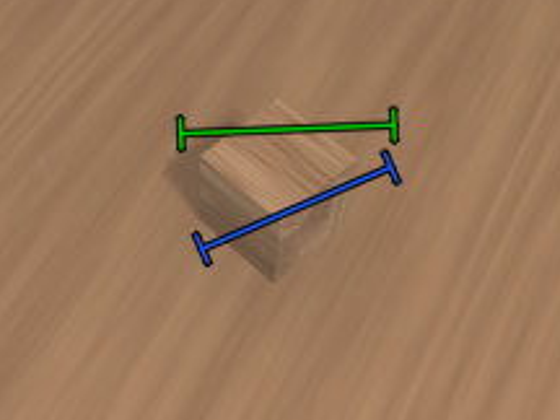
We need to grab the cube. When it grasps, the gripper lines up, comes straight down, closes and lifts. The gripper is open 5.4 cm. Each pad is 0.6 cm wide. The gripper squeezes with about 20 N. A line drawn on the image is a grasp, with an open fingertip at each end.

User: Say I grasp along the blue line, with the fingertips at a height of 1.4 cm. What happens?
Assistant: It's held firmly, and lifts cleanly.
